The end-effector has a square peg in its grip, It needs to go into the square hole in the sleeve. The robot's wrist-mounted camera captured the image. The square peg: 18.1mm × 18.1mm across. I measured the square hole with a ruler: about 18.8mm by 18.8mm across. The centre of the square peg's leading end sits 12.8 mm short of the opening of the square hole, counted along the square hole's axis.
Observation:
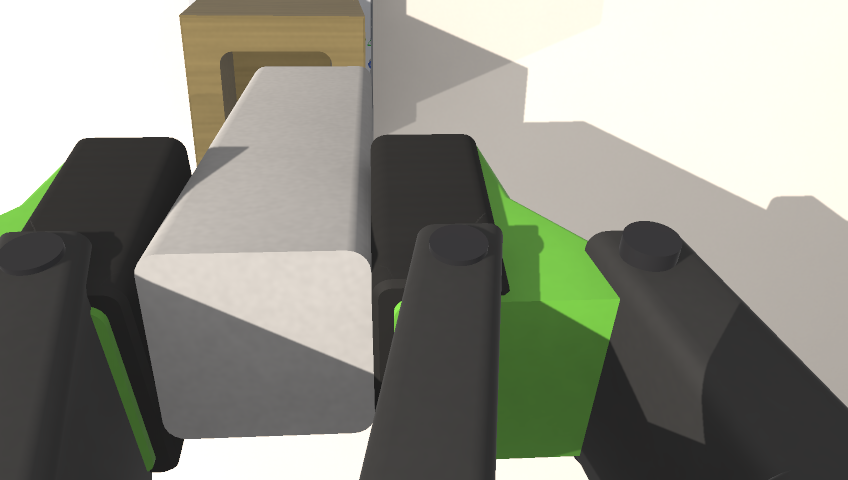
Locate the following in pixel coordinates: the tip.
(315, 123)
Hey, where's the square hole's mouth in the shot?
(279, 106)
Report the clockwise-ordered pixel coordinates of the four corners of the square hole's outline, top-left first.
(218, 51), (331, 51), (334, 156), (228, 158)
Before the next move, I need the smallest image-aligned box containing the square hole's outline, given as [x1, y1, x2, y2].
[218, 51, 334, 158]
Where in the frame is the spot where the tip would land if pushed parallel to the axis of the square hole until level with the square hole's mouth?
(315, 102)
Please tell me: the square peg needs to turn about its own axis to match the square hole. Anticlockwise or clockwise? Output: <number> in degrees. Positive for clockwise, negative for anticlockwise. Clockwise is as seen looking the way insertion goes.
1
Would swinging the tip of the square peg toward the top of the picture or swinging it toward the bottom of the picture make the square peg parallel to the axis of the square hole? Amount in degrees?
1° down
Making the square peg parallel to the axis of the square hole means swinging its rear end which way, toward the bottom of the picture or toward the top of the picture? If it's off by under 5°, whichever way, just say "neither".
neither
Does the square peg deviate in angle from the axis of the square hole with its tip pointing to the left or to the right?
Right
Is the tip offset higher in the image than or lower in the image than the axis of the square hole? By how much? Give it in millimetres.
0.4 mm higher
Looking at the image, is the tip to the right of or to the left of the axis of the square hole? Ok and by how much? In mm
6.4 mm right
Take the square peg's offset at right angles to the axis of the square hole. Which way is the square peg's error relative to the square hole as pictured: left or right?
Right
